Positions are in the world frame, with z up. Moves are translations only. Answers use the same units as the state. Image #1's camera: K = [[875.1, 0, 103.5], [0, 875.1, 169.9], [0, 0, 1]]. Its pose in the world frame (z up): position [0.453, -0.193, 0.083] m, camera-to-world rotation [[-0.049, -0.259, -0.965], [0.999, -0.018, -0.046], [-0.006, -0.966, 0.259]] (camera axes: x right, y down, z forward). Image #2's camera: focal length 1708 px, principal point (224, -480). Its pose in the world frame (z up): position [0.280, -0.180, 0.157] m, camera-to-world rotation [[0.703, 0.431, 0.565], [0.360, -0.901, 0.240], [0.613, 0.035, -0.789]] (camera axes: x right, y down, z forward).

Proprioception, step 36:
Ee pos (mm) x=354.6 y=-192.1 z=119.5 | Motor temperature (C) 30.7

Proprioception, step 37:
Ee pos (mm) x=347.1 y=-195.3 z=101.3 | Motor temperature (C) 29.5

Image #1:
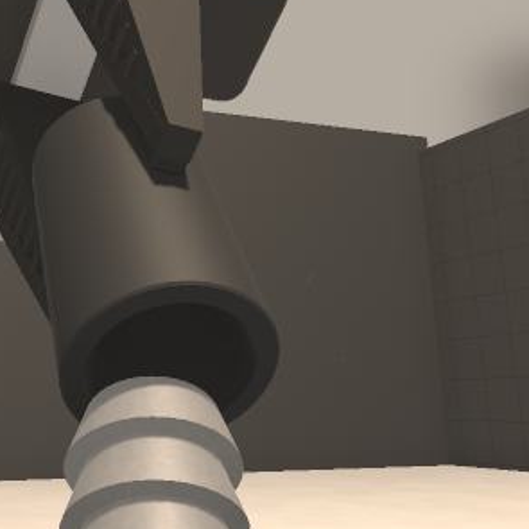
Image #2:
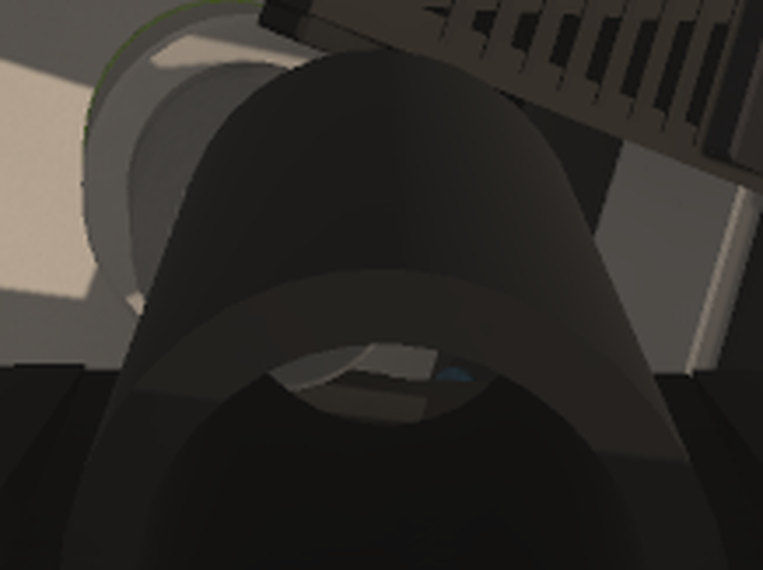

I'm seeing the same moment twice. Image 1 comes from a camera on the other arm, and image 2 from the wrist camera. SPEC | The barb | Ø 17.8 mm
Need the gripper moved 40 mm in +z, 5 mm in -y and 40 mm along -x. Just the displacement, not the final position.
x=-40.0 y=-5.0 z=40.0
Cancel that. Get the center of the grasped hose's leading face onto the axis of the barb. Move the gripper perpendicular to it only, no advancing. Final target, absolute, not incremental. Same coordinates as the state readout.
x=343.3 y=-197.4 z=98.4
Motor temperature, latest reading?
29.5 C
